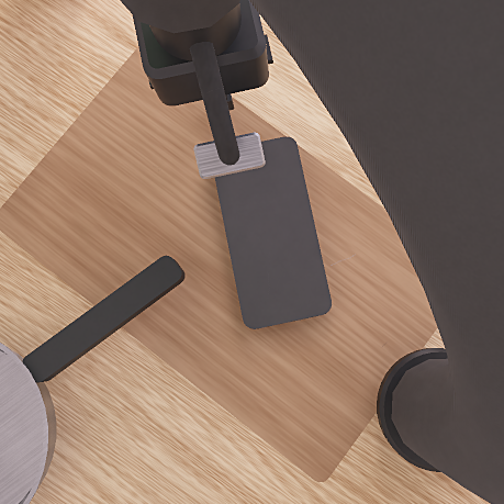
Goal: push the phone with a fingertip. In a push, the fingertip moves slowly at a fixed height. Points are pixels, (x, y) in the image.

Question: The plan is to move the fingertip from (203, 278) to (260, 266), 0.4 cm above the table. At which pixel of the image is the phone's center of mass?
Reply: (270, 231)

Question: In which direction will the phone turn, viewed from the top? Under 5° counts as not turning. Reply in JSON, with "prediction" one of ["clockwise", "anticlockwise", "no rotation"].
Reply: {"prediction": "anticlockwise"}
